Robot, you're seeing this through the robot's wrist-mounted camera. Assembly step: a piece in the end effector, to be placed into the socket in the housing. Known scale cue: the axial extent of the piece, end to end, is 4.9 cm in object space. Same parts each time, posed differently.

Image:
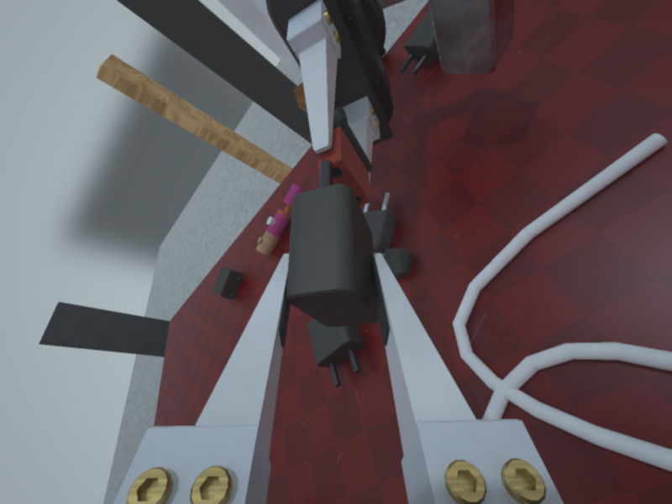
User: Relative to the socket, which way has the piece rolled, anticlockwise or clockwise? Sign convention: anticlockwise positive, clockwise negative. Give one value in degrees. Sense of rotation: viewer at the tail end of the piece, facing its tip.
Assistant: -9

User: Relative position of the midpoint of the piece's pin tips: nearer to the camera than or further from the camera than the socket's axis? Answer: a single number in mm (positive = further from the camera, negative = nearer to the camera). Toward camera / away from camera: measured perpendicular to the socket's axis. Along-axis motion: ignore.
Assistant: -8.7
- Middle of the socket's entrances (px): (346, 187)
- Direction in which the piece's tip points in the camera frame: [-0.02, -0.89, 0.46]

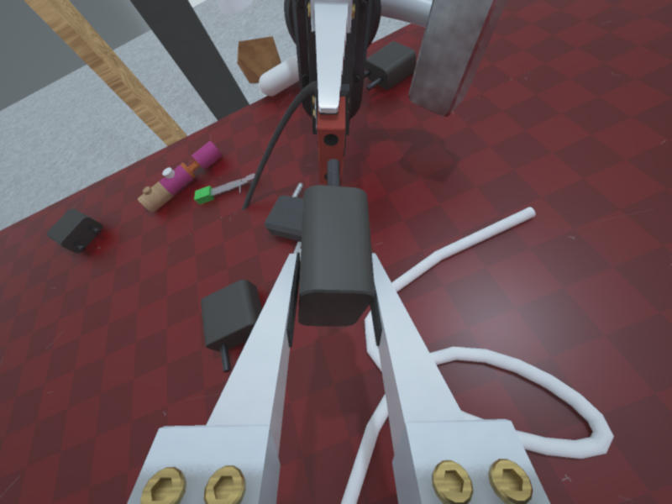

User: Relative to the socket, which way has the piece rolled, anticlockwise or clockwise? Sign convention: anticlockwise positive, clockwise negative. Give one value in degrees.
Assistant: -6

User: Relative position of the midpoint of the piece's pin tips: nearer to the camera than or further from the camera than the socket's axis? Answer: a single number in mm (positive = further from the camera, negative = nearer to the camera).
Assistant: 0.0
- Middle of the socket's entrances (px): (330, 159)
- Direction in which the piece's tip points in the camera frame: [-0.02, -0.89, 0.46]
